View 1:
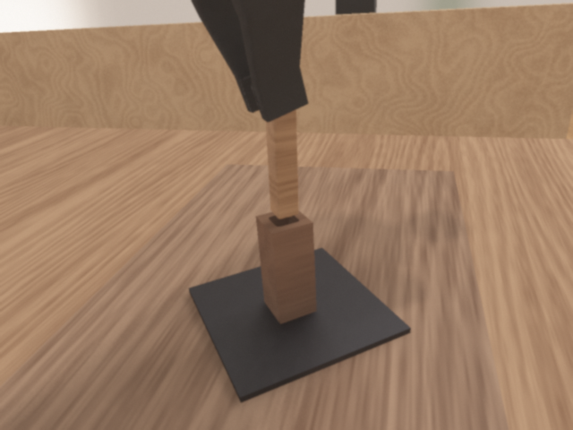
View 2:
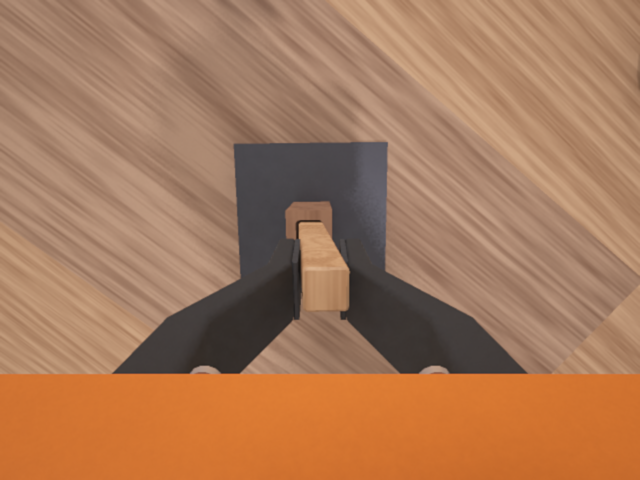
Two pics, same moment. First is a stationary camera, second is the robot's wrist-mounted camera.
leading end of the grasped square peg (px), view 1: [284, 212]
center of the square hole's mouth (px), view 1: [283, 219]
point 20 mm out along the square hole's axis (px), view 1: [281, 183]
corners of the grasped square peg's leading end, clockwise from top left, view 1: [271, 210], [289, 206], [297, 214], [279, 219]
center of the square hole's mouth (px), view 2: [309, 233]
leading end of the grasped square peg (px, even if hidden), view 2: [311, 234]
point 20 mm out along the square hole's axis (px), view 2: [307, 240]
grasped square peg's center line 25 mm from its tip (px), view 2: [313, 243]
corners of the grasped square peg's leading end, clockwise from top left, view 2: [300, 223], [321, 223], [321, 244], [300, 244]
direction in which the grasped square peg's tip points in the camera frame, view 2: [-0.07, -0.17, 0.98]
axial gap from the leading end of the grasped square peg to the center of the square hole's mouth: 4.3 mm
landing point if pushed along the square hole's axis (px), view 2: [311, 232]
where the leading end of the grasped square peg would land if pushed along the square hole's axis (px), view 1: [285, 219]
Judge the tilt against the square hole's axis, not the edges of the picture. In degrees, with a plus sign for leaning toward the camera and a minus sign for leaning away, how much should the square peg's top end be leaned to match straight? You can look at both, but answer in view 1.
-3.5°
